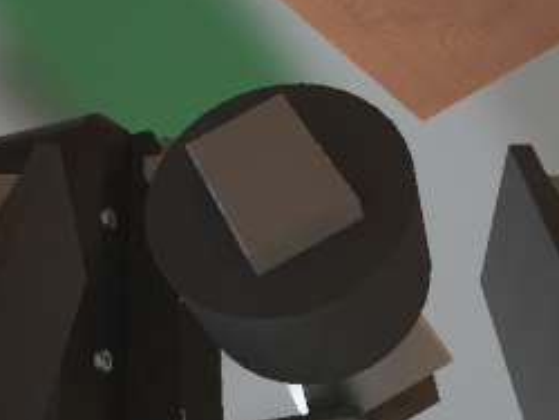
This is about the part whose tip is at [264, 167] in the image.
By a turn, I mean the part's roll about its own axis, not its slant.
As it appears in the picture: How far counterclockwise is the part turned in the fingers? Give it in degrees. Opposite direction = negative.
22
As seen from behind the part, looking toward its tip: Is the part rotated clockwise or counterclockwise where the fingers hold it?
clockwise
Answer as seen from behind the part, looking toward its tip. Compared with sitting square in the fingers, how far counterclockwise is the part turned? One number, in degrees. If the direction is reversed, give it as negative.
-22
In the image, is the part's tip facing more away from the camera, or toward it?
toward
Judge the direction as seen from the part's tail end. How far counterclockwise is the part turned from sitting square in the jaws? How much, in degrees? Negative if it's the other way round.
-22
